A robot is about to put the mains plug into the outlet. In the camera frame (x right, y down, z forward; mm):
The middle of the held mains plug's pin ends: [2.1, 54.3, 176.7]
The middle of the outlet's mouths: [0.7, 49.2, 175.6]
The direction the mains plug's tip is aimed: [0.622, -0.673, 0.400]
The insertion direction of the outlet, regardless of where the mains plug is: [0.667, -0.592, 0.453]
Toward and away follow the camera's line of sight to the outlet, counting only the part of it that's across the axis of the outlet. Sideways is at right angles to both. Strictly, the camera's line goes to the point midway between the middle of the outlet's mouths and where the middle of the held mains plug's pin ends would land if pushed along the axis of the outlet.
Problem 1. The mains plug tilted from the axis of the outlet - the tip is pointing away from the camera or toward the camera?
Toward
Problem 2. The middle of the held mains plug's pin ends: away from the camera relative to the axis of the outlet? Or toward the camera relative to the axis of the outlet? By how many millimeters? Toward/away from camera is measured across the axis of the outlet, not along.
Away, 3.1 mm
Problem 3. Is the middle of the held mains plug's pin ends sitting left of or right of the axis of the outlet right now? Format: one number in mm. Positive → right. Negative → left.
4.1
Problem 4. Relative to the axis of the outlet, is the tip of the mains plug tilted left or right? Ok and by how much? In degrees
Left, 4°
